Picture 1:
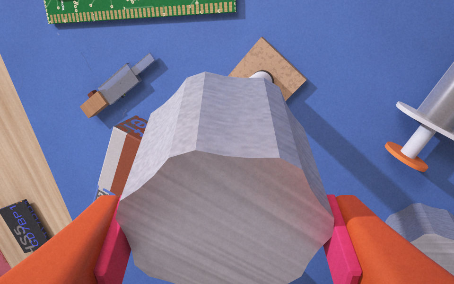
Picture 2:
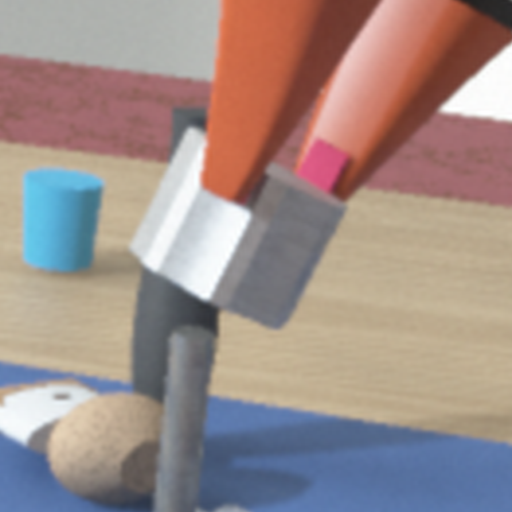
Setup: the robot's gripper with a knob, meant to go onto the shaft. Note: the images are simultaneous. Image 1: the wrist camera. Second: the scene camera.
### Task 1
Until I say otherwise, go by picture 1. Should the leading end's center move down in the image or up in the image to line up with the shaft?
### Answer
down

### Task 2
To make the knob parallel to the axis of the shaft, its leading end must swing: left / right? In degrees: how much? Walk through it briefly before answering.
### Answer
Leading end at (225, 142)
20 mm back along its center line: (224, 219)
If it were straight, that would be at (186, 186)
The difference has a component of 35.0 px right
At about 6.58 px/mm, that's 35.0 / 6.58 = 5.3 mm
Its rear end leans asin(5.3 / 20) = 15° that way, so its leading end points left
So: right, 15°

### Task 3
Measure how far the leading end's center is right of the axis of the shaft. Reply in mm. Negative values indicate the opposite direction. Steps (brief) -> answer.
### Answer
Leading end at (225, 142), shaft at (198, 138)
Gap along the axis ≈ 5.7 mm
Pushed straight on, it lands at (233, 133)
Its miss has a component of 34.5 px right
Scale that way ≈ 4.5 px/mm
Offset = 34.5 / 4.5 = 7.7 mm
So: 7.7

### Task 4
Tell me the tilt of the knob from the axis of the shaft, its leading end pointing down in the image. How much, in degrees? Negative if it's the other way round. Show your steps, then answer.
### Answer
Leading end at (225, 142)
20 mm back along its center line: (224, 219)
If it were straight, that would be at (186, 186)
The difference has a component of 31.9 px down in the image
At about 6.1 px/mm, that's 31.9 / 6.1 = 5.2 mm
Its rear end leans asin(5.2 / 20) = 15° that way, so its leading end points up in the image
So: -15

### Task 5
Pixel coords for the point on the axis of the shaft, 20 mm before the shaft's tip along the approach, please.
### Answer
(156, 175)

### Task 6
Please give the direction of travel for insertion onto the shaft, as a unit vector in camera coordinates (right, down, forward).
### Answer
[0.28, -0.32, 0.91]

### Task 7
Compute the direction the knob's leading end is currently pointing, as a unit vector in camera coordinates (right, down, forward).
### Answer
[0.00, -0.57, 0.82]

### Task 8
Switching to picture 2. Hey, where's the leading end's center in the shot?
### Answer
(208, 289)

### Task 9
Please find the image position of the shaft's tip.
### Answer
(193, 333)

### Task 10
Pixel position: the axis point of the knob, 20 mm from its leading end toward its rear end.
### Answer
(262, 184)

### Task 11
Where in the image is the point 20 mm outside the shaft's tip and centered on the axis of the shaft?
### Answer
(205, 217)

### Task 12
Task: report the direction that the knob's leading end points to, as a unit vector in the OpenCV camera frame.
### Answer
[-0.46, 0.86, 0.21]

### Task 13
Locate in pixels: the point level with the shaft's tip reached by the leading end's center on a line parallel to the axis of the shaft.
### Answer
(205, 321)
